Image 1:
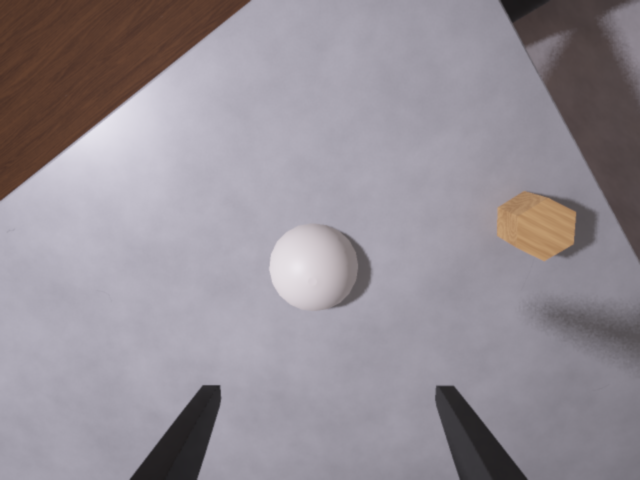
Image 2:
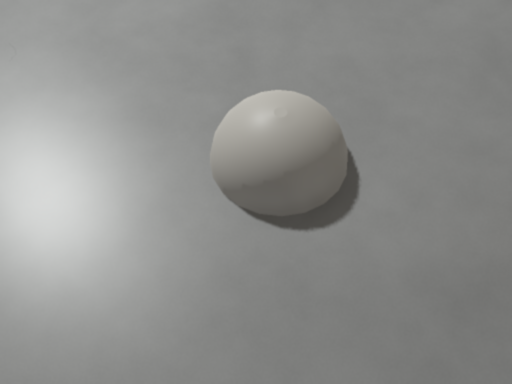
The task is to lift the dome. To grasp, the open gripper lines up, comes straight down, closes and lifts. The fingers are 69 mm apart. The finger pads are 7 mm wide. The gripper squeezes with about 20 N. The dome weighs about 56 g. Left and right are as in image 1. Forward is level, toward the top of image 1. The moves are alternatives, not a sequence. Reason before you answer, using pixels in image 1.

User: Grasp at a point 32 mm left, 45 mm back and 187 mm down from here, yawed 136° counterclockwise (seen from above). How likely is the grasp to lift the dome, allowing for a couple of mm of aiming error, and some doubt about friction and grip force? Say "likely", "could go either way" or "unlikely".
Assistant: Open fingertips: (253, 269) and (318, 326)
Their height above the table: 18 mm
Way in: clear.
The fingers overlap it by 6 mm from their tips.
They meet a corner or a slope.
That's too steep for friction to hold.
Answer: unlikely

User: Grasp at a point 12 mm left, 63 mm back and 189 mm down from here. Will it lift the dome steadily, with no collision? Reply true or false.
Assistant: Open fingertips: (268, 319) and (354, 319)
Their height above the table: 16 mm
Way in: clear.
Between the pads: nothing. They close 4 mm to the side of it.
Answer: false

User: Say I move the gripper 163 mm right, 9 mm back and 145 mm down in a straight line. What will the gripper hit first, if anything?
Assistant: Path of the gripper's tip: (327, 392) to (575, 273)
Height above the table: 204 mm to 60 mm
Nothing is in the way.
Answer: Nothing
